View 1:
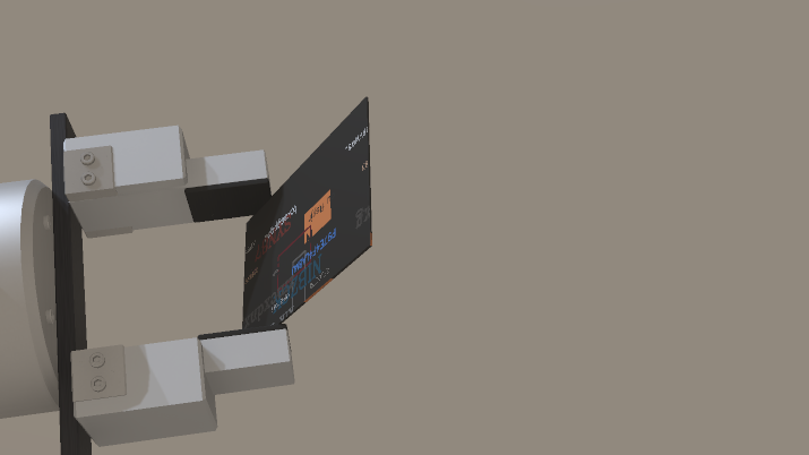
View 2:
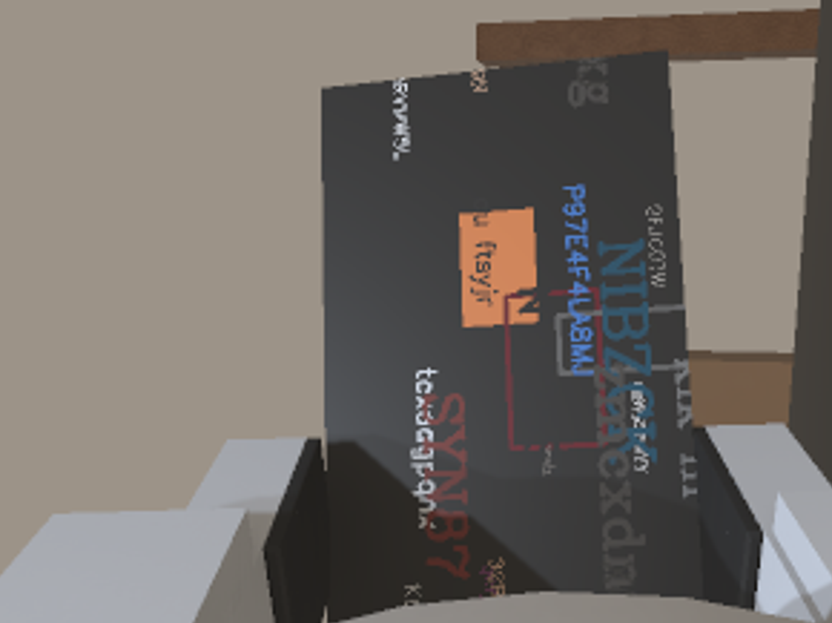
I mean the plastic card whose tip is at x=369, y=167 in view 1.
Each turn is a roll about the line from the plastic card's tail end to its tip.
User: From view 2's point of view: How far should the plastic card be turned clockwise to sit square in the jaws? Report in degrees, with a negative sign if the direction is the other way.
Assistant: +8

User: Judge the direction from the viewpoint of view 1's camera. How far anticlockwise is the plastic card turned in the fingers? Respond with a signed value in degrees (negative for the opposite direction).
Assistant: -8

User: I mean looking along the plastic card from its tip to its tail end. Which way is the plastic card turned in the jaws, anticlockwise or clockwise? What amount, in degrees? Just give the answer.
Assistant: 8 deg clockwise

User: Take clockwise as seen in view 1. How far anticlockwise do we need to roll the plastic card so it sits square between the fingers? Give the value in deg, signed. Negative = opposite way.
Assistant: +8
